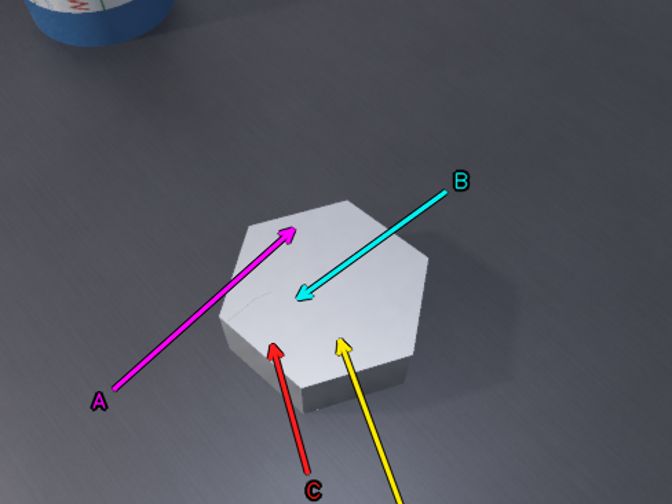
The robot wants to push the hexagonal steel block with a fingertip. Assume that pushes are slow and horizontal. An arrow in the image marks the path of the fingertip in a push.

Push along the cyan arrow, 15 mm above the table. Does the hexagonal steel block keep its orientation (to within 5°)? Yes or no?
No
